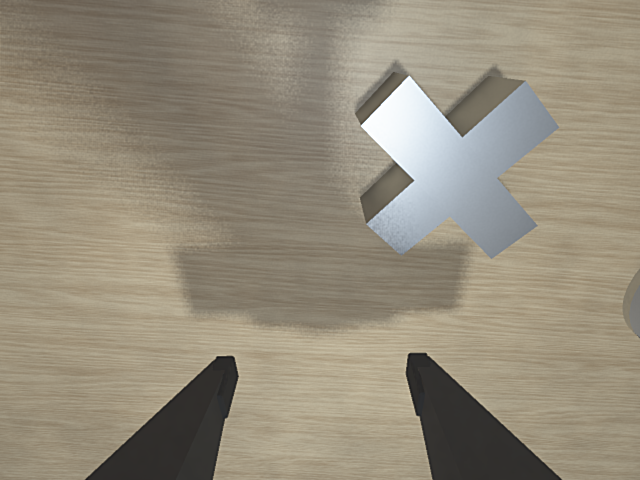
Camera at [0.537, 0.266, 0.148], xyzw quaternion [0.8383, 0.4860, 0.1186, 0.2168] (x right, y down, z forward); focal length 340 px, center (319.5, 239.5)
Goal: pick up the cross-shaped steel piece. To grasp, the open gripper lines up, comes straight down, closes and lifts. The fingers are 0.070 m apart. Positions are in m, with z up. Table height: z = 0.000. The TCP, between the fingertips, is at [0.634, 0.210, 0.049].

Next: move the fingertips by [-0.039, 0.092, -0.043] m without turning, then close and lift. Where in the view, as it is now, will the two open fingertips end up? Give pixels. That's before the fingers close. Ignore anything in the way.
[384, 149] and [557, 143]

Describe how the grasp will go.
A finger hits the cross-shaped steel piece on the way in.
